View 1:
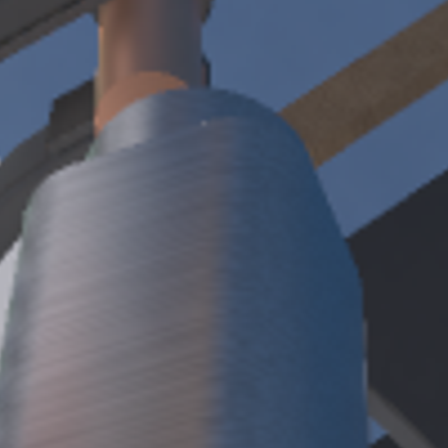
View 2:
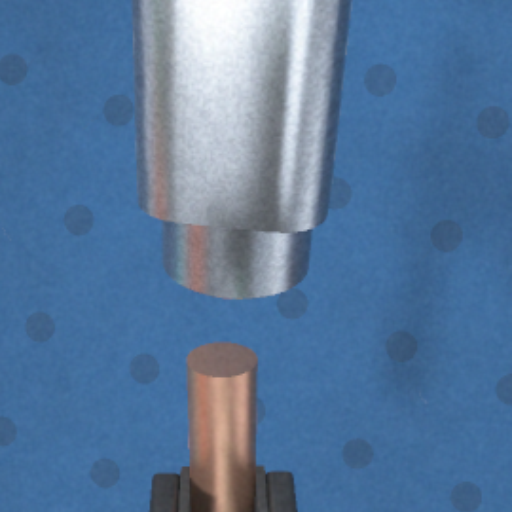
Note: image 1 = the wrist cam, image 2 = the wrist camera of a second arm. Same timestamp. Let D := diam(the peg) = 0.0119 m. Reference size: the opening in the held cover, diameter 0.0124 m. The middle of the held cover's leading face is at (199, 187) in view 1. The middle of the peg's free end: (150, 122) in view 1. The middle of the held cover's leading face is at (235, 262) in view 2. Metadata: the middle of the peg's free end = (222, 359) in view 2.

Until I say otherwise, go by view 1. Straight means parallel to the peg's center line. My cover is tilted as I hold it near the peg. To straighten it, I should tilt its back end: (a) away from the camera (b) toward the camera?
b
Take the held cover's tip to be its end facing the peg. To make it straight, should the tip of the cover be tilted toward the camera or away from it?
The tip should be tilted 4° away from the camera.
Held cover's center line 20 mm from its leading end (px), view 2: (240, 143)
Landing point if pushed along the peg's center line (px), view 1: (196, 119)
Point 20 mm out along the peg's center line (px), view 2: (221, 247)
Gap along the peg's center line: 15.5 mm
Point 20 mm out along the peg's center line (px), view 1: (150, 211)
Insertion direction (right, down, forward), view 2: [-0.01, 0.86, 0.51]
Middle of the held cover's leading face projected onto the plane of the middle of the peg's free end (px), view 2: (235, 346)
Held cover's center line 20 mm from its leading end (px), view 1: (192, 302)
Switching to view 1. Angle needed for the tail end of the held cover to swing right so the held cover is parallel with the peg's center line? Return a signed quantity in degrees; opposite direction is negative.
3
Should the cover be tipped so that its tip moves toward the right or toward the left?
Its tip should move toward the left.
